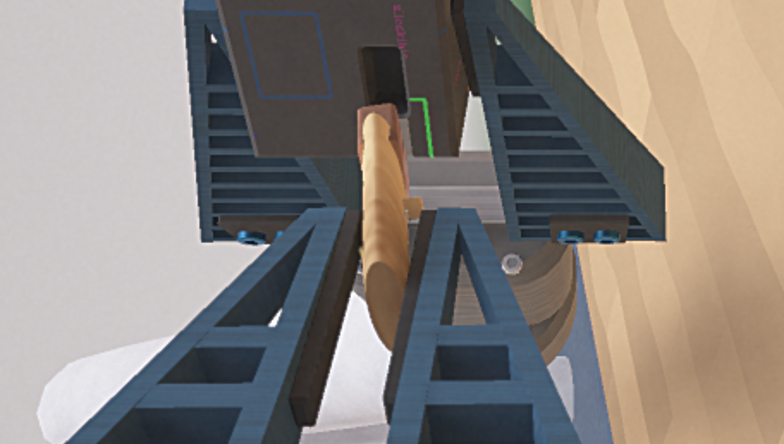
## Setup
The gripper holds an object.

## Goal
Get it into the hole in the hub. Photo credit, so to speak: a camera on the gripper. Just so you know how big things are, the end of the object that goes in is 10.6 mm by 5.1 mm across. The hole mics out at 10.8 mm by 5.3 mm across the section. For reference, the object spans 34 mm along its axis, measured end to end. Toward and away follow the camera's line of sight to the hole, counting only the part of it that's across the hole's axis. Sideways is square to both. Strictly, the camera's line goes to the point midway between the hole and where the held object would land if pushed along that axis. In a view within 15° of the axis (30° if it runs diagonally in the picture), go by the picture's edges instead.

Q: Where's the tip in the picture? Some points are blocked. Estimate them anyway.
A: [383, 136]

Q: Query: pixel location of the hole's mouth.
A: [384, 82]

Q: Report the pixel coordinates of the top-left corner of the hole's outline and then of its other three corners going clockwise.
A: [359, 47], [399, 48], [408, 116], [370, 116]

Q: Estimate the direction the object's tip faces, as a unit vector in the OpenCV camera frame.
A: [-0.22, -0.61, 0.77]

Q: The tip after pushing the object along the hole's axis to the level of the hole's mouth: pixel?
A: [390, 112]

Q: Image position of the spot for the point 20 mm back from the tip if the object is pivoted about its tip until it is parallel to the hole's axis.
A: [355, 230]

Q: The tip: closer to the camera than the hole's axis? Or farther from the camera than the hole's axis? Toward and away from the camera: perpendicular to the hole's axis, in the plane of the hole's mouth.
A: farther

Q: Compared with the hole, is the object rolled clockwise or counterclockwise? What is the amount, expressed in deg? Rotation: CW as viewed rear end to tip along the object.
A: 3° counterclockwise

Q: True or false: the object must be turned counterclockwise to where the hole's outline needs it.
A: False

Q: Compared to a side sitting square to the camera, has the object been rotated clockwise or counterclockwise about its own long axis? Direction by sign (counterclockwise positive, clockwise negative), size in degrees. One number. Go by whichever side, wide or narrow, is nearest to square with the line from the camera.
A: +9

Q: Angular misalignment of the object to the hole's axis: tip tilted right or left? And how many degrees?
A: 10° left

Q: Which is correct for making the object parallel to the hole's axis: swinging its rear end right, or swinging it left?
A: left

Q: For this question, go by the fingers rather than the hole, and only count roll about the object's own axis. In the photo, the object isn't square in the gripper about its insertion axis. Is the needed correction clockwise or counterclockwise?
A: Clockwise

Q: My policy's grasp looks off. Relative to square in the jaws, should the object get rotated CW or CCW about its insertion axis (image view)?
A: CW
